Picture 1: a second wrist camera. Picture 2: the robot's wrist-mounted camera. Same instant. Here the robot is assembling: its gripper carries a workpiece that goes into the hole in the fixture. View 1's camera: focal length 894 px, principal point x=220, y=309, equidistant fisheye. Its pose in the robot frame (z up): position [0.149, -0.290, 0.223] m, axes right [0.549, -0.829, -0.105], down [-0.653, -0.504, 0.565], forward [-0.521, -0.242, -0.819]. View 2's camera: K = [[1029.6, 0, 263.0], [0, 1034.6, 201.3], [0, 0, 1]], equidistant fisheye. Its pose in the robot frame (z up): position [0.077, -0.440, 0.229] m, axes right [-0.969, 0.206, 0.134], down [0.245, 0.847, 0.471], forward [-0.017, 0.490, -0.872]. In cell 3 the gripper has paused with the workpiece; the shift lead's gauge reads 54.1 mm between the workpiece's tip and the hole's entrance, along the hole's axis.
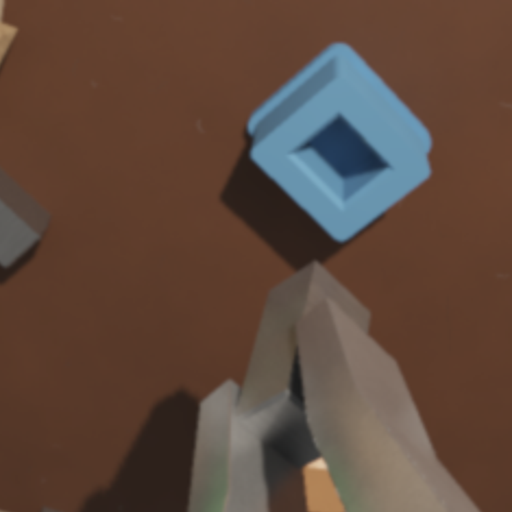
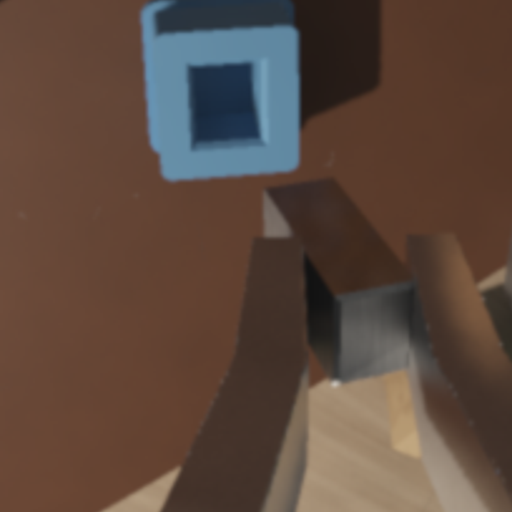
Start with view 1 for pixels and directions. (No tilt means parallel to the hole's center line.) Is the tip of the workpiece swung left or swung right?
It's swung right.
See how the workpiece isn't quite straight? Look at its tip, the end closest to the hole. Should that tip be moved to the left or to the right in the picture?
Left
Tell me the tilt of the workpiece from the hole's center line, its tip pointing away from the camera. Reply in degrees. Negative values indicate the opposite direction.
-6.3
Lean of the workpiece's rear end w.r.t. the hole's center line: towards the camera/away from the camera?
Away
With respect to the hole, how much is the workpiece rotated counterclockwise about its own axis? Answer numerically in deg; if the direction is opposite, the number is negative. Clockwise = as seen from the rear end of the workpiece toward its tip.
0.3
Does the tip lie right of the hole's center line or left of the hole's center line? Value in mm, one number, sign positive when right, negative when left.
-4.7
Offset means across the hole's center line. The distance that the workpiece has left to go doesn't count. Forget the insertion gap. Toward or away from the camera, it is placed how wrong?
Too far away from the camera
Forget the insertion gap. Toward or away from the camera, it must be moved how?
Toward the camera
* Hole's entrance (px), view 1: x=341, y=162
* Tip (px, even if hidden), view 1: x=320, y=298
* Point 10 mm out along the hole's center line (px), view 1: x=341, y=180
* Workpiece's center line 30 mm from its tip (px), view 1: x=297, y=408
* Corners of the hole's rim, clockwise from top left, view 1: x=293, y=155, x=338, y=118, x=388, y=169, x=343, y=204
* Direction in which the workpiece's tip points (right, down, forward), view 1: [0.21, -0.65, 0.73]
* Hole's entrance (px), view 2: x=228, y=104
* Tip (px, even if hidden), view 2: x=297, y=222
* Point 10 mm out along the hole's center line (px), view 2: x=233, y=123
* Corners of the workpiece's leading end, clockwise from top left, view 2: x=266, y=189, x=327, y=180, x=326, y=252, x=268, y=263
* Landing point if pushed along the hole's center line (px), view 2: x=257, y=101
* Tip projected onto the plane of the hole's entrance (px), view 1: x=322, y=178
